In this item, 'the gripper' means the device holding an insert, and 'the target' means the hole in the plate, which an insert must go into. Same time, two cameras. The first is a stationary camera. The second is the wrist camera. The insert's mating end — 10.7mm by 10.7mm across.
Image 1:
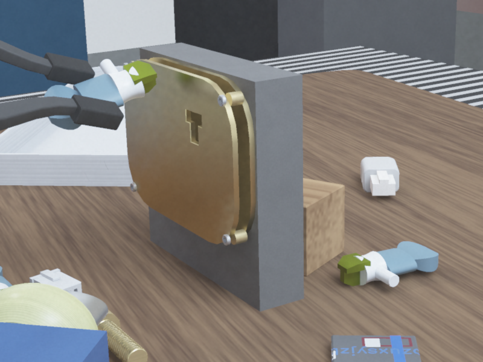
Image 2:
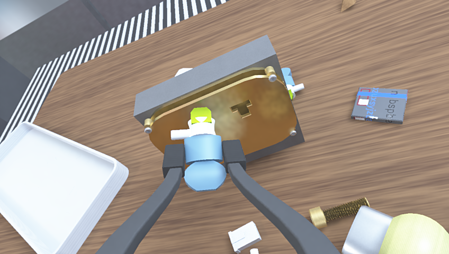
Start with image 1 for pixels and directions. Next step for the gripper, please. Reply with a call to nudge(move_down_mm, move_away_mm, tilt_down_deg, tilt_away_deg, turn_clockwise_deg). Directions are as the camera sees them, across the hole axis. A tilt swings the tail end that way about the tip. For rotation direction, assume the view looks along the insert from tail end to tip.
nudge(22.5, -14.9, -11, -11, -24)
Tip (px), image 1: [154, 75]
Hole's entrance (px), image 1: [193, 128]
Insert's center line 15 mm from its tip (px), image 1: [118, 88]
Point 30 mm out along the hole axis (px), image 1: [122, 140]
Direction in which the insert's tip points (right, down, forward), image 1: [0.88, -0.35, 0.31]
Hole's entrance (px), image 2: [243, 110]
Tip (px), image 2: [200, 110]
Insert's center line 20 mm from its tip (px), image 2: [203, 143]
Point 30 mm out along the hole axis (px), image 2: [253, 149]
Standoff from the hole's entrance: 5.9 mm
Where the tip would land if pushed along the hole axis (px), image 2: [199, 103]
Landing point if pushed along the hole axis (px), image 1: [167, 73]
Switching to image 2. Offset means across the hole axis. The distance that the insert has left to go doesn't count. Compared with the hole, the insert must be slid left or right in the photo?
Right
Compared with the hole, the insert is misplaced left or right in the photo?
Left
